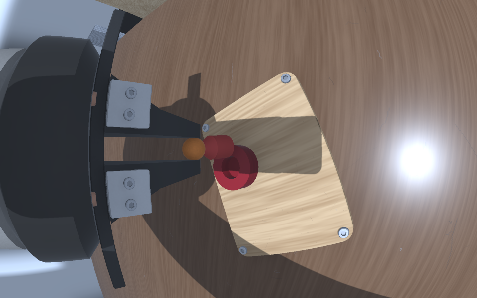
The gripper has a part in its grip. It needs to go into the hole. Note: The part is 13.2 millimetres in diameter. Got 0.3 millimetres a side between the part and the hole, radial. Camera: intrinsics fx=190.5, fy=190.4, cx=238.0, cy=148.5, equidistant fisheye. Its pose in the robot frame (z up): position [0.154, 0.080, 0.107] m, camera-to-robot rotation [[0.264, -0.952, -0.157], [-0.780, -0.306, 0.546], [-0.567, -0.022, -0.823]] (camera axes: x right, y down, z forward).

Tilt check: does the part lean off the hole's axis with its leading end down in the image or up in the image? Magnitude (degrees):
5 deg up

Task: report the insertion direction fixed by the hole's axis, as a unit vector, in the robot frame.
[0.00, 0.00, -1.00]

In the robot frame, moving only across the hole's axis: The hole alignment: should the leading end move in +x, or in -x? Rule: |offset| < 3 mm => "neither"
-x

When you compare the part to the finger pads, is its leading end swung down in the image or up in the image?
up

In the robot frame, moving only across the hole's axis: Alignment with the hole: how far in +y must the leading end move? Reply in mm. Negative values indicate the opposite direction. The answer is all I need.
-4.3

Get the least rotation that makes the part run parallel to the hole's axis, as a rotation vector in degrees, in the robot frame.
[8, 8, 0]

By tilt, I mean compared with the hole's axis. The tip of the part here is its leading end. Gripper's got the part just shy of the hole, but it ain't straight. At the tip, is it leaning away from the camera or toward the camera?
Toward

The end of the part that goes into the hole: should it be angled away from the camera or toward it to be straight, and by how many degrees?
Away from the camera, 10°

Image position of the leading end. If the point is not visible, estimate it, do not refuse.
(226,146)

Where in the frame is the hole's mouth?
(230,167)

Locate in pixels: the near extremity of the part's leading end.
(233,145)

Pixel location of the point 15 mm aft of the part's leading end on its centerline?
(205,148)

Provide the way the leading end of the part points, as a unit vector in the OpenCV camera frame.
[0.69, -0.07, 0.72]

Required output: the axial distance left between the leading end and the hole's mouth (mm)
3.1

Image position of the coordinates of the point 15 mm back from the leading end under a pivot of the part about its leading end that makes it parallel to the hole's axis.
(208,145)

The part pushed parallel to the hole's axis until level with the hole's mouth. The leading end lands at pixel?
(229,146)

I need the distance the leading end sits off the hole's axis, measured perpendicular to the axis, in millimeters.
12.5
